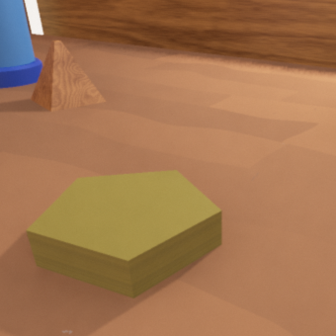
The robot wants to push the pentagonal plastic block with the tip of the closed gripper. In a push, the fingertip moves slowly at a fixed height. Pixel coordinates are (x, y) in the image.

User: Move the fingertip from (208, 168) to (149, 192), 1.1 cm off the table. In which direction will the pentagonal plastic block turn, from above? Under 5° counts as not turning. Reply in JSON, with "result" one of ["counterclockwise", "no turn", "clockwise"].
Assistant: {"result": "counterclockwise"}
